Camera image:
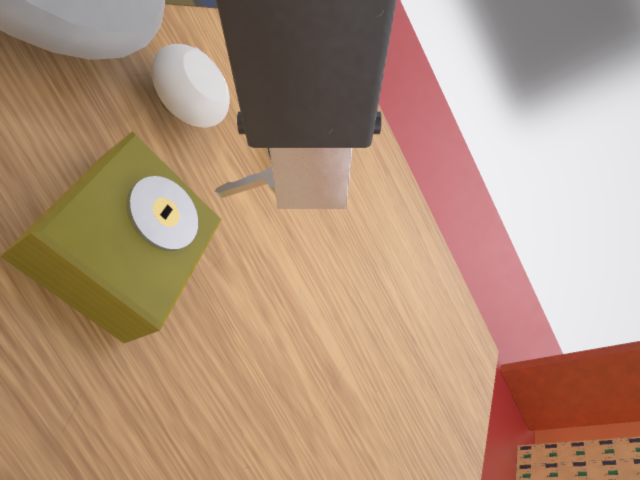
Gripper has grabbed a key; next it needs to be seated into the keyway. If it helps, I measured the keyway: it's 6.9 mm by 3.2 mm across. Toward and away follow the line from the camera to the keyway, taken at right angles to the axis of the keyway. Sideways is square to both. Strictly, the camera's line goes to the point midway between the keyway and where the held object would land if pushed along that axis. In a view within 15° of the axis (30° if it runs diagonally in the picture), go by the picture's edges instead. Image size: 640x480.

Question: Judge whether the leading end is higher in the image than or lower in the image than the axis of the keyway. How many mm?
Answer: 3.2 mm lower

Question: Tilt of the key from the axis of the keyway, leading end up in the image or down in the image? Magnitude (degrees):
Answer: 9° up

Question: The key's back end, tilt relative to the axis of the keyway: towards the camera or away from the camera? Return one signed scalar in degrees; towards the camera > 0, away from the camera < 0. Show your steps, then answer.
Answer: If it were straight, the key would be seen about 49° from end-on
It's seen about 53° from end-on
Its back end leans 53 - 49 = 4° away from the camera, so its leading end points towards the camera
So: -4

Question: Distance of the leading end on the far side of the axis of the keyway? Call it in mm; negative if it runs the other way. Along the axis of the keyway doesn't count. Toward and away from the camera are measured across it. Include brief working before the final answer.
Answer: Leading end at (217, 192), keyway at (166, 212)
Gap along the axis ≈ 27.2 mm
Pushed straight in, it lands at (172, 217)
Its miss has a component of 2.4 px away from the camera
Scale that way ≈ 1.9 px/mm
Offset = 2.4 / 1.9 = 1.3 mm
So: 1.3

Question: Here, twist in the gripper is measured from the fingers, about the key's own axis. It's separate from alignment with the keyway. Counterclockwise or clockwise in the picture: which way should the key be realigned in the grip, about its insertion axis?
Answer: counterclockwise

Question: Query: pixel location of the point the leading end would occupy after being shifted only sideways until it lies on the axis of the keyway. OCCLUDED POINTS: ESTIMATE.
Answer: (210, 185)

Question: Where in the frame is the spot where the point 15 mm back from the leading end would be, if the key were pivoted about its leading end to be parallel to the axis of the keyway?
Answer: (245, 175)
